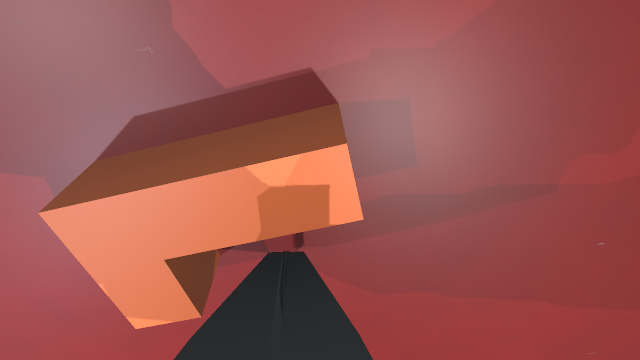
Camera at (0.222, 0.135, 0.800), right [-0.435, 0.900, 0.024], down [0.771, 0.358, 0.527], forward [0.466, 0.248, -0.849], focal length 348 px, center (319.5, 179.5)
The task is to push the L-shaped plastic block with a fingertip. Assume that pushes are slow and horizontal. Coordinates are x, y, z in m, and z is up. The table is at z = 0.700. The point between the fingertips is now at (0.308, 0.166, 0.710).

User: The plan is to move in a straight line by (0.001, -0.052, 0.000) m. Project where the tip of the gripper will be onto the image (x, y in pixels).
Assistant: (136, 217)

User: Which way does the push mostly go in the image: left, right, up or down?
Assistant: left

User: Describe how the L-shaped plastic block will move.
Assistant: It slides, and turns clockwise by about 20° (seen from above).

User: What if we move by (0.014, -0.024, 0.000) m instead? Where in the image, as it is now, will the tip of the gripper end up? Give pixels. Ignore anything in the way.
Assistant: (209, 270)

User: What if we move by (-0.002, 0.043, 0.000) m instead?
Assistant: (393, 293)

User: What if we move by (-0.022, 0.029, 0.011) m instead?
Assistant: (396, 272)
